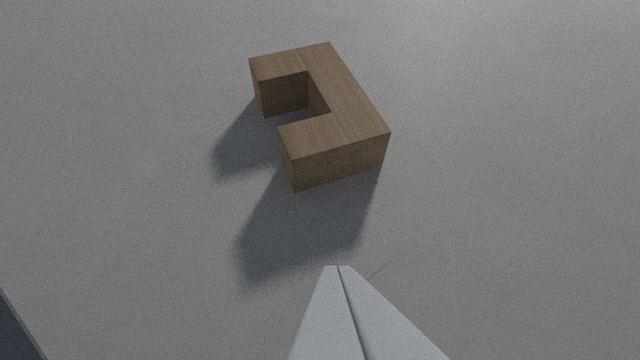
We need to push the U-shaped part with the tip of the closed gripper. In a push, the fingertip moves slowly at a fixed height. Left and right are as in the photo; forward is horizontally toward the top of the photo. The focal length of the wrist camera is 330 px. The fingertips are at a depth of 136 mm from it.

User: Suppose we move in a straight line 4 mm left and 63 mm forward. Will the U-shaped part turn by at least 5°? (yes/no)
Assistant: no

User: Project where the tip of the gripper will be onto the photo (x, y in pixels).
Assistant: [324, 162]

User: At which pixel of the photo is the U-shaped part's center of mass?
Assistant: [319, 109]

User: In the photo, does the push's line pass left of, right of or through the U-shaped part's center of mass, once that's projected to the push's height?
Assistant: Through it

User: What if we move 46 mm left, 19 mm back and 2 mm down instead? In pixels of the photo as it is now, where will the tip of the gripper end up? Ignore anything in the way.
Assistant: [219, 334]

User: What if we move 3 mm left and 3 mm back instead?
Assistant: [330, 290]
